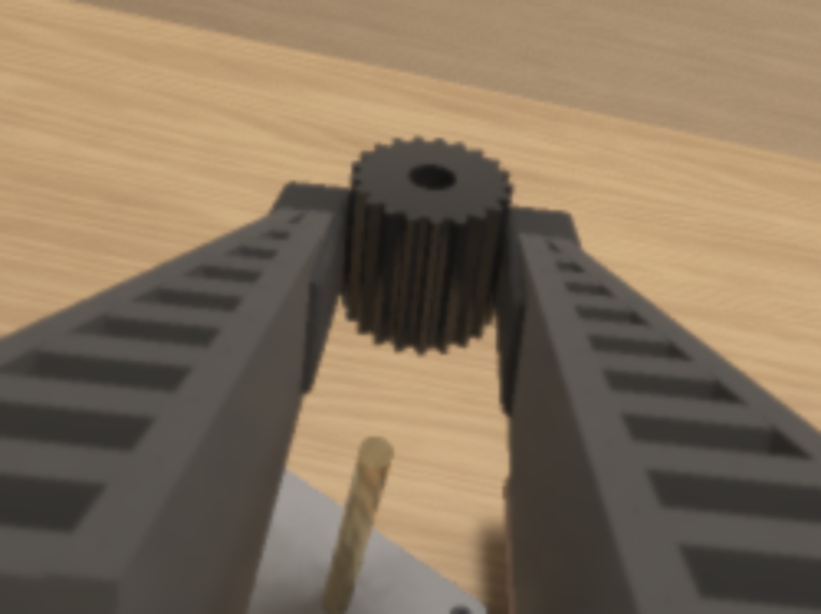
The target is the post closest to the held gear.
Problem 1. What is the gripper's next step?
Tilt the held gear's rear end 7.0° right and 12.4° toward the camera, pivoting on its leading end. Move the held gear 2.5 mm away from the camera. Then guide it straight on.
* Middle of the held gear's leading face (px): (418,304)
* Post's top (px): (376,451)
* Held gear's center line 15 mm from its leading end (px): (428,209)
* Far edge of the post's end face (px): (380,436)
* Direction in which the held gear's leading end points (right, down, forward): [-0.11, 0.86, 0.49]
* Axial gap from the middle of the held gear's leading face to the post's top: 41.3 mm
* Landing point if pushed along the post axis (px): (374,466)
